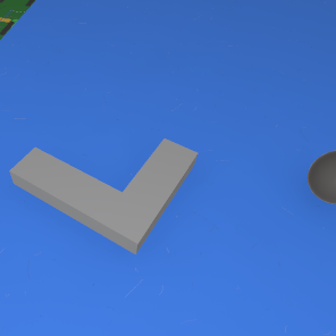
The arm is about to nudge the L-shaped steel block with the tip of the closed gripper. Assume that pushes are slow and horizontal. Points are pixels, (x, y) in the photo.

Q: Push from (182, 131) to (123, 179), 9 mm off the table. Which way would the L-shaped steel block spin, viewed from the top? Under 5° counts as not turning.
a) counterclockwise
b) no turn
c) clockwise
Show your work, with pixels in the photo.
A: In the photo, it goes mostly left.
The center of mass is at (111, 189).
The push's line passes through the center of mass.
Pushing left, through the center of mass, slides it with almost no turn.
Answer: b
